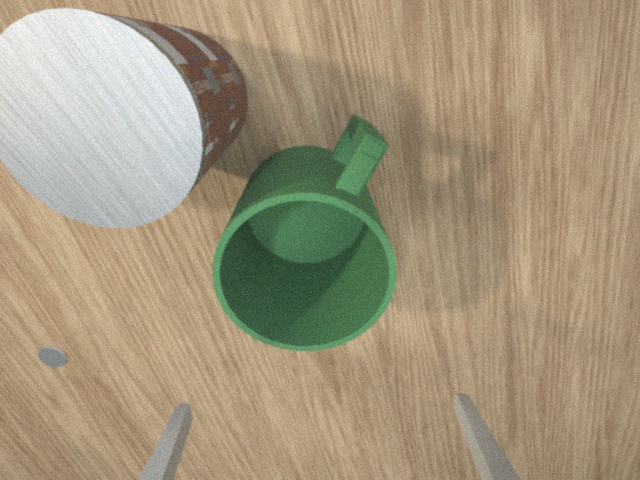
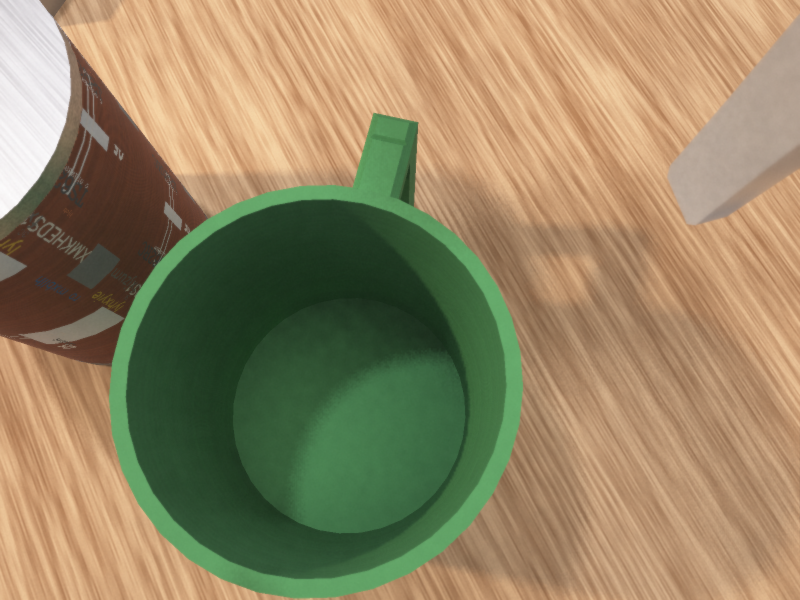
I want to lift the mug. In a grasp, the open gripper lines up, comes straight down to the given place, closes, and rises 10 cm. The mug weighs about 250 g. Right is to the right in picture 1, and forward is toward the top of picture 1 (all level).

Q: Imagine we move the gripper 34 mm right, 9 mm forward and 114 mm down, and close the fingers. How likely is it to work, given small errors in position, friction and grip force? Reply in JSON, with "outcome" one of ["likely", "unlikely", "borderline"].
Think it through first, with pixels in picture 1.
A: Open fingertips: (303, 231) and (450, 227)
Their height above the table: 47 mm
Way in: clear.
The fingers overlap it by 45 mm from their tips.
Width at the pads: 4 mm
Once gripped, the pads press on it head-on.
Weight: about 250 g
Center of mass: (310, 224), 38 mm horizontally from the middle of where it's gripped
The pads can hold that.
Answer: {"outcome": "likely"}

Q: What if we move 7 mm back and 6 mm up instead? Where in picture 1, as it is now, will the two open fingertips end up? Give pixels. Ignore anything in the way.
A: (189, 440) and (457, 430)

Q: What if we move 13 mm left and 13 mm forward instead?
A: (141, 378) and (418, 369)
